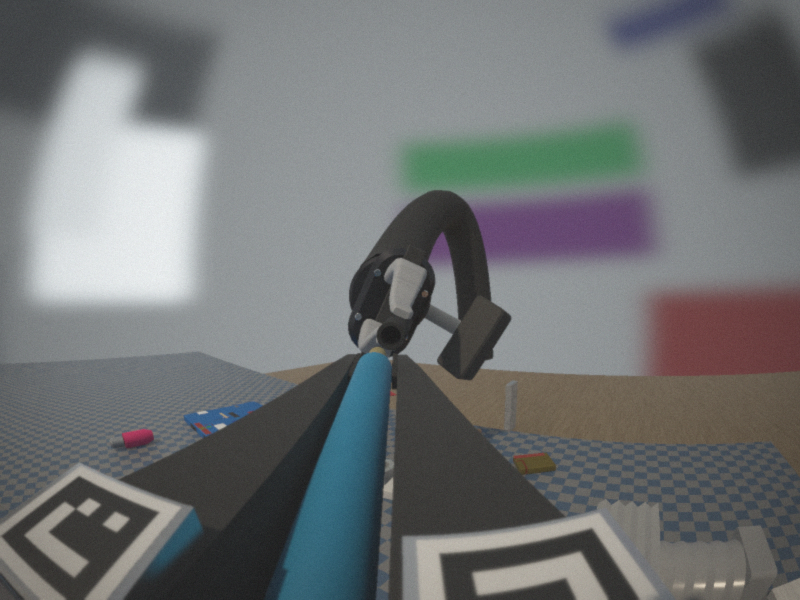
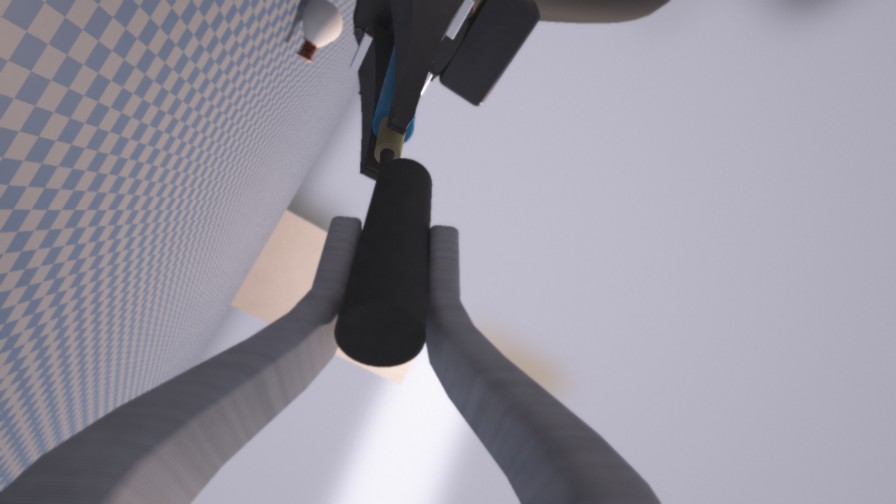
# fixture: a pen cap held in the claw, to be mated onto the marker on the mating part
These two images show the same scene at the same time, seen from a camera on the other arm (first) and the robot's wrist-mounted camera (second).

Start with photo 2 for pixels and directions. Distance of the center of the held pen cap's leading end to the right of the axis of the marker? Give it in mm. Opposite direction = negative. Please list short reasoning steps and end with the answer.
Leading end at (404, 183), marker at (383, 176)
Gap along the axis ≈ 6.3 mm
Pushed straight on, it lands at (406, 169)
Its miss has a component of 21.8 px to the right
Scale that way ≈ 4.22 px/mm
Offset = 21.8 / 4.22 = 5.2 mm
So: 5.2

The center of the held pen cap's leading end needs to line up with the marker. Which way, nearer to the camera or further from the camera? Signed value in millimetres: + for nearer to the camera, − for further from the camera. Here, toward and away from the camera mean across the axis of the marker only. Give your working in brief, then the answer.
Photo 2: leading end at (404, 183), marker at (383, 176)
Photo 1: leading end at (390, 336), marker at (379, 348)
Let g be the gap along the axis, d the offset away from photo 2's camera, and s the offset to the right in photo 2
s ≈ 5.2 mm
In photo 2 it looks 0.6 mm out along the axis: 0.54 g + 0.84 d - 0.04 s = 0.6
In photo 1 it looks 3.6 mm across the axis (right is positive): -1.0 d + 0.09 s = 3.6
Solving: g = 6.4 mm, d = -3.1 mm
So: -3.1

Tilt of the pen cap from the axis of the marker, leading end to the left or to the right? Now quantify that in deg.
1° right

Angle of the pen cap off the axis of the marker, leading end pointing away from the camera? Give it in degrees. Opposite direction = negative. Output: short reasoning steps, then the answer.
If it were straight, the pen cap would be seen about 33° from end-on
It's seen about 27° from end-on
Its tail end leans 33 - 27 = 6° nearer to the camera, so its leading end points further from the camera
So: 6
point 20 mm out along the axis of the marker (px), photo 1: (381, 337)
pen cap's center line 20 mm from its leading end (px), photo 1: (396, 329)
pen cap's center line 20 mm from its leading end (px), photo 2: (397, 230)
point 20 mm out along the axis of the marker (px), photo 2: (372, 227)
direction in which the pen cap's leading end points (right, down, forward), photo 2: [-0.01, -0.57, 0.82]
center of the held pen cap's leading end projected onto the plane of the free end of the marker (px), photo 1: (390, 339)

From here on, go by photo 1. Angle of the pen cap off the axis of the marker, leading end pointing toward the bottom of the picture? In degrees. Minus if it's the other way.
-3
